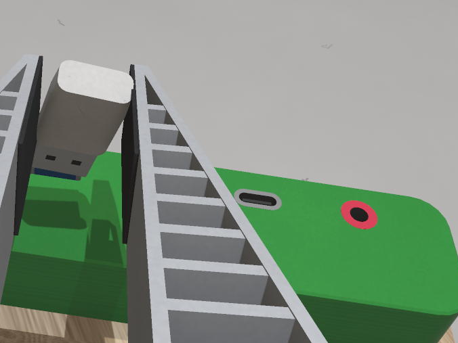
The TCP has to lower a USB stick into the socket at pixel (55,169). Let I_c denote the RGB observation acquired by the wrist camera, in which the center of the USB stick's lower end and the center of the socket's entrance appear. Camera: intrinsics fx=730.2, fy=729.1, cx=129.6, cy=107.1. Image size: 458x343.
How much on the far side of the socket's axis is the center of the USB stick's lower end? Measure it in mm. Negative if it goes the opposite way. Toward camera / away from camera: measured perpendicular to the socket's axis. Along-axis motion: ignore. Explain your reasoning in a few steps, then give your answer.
Tip at (59, 163), socket at (55, 169)
Gap along the axis ≈ 12.1 mm
Pushed straight in, it lands at (56, 200)
Its miss has a component of 31.4 px to the near side
Scale that way ≈ 3.35 px/mm
Offset = 31.4 / 3.35 = 9.4 mm
=> -9.4

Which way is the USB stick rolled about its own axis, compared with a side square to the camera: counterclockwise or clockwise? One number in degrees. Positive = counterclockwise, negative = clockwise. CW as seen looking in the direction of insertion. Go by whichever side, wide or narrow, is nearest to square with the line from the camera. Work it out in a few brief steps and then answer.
Across its tip, its midline runs from (30, 157) to (87, 168)
Square to the camera, that would run from (32, 151) to (85, 174)
So it's rolled about 15° counterclockwise
=> 15

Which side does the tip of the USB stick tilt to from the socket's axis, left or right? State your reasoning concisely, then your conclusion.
Tip at (59, 163)
30 mm back along its center line: (93, 87)
If it were straight, that would be at (66, 49)
The difference has a component of 28.7 px right
At about 5.62 px/mm, that's 28.7 / 5.62 = 5.1 mm
Its upper end leans asin(5.1 / 30) = 10° that way, so its tip points left
=> left

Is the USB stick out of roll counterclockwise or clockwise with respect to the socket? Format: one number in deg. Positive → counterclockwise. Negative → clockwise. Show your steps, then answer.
Across its tip, its midline runs from (30, 157) to (87, 168)
Matched to the socket, that would run from (31, 155) to (86, 170)
So it's rolled about 5° counterclockwise
=> 5

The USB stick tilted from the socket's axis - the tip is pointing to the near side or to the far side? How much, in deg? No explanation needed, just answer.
far side, 16°

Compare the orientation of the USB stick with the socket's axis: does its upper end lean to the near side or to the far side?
near side
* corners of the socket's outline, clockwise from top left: (30, 157), (83, 165), (80, 181), (25, 172)
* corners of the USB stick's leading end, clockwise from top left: (32, 148), (88, 159), (85, 177), (29, 167)
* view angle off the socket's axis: 43°
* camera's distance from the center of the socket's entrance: 16.9 cm
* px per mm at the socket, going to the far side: 3.2
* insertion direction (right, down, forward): [-0.11, 0.74, 0.67]
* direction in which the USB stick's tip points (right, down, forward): [-0.28, 0.50, 0.82]
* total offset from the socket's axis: 9.4 mm
